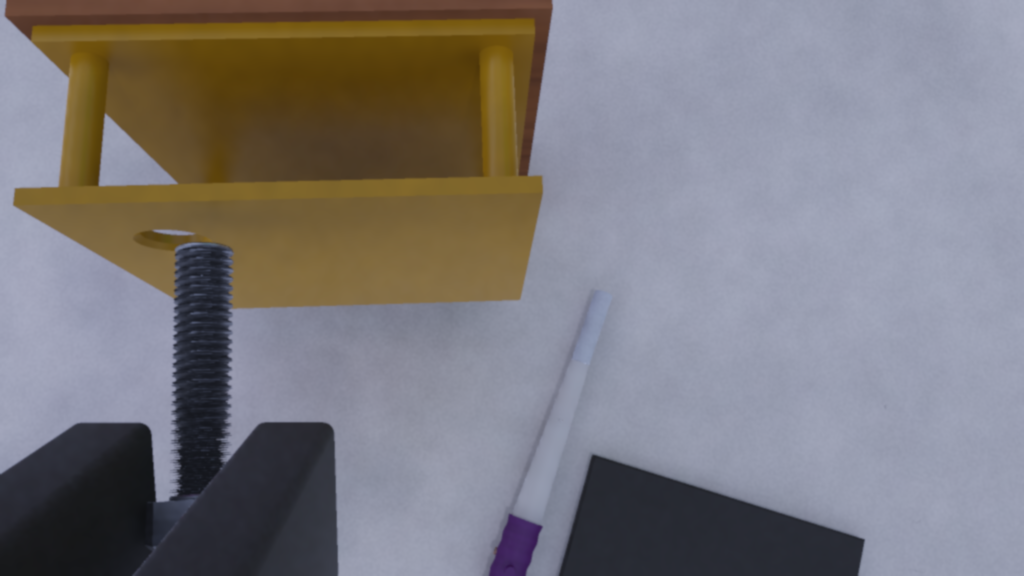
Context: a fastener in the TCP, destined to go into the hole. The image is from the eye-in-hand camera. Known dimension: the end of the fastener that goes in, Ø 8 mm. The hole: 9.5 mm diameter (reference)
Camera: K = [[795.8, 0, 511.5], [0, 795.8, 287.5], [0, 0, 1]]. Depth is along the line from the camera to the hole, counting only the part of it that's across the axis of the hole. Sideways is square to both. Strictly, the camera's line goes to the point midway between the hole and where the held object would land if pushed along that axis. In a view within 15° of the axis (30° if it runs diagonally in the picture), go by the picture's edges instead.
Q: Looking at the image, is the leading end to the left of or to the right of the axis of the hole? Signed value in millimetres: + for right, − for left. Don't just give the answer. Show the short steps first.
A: Leading end at (204, 249), hole at (173, 241)
Gap along the axis ≈ 4.4 mm
Pushed straight in, it lands at (206, 219)
Its miss has a component of 31.5 px right
Scale that way ≈ 7.25 px/mm
Offset = 31.5 / 7.25 = 4.3 mm
=> 4.3

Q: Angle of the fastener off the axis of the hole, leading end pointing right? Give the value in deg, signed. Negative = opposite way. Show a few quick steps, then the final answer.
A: Leading end at (204, 249)
30 mm back along its center line: (200, 465)
If it were straight, that would be at (193, 465)
The difference has a component of 7.6 px right
At about 8.05 px/mm, that's 7.6 / 8.05 = 0.9 mm
Its rear end leans asin(0.9 / 30) = 2° that way, so its leading end points left
=> -2

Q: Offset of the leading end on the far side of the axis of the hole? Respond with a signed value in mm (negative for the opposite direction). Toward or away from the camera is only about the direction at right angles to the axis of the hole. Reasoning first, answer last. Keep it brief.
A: Leading end at (204, 249), hole at (173, 241)
Gap along the axis ≈ 4.4 mm
Pushed straight in, it lands at (206, 219)
Its miss has a component of 23.8 px to the near side
Scale that way ≈ 1.96 px/mm
Offset = 23.8 / 1.96 = 12.1 mm
=> -12.1

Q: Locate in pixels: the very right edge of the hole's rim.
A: (206, 243)

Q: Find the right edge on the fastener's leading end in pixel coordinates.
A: (233, 250)

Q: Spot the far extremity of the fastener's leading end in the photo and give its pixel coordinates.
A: (203, 256)

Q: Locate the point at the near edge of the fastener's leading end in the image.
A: (205, 241)

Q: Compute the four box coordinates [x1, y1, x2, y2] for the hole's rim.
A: [139, 231, 206, 249]

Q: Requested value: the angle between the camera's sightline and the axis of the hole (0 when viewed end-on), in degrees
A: 74

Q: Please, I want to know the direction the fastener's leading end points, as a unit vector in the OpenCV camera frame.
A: [-0.07, -0.97, 0.22]

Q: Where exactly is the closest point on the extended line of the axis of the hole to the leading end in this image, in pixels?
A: (171, 268)
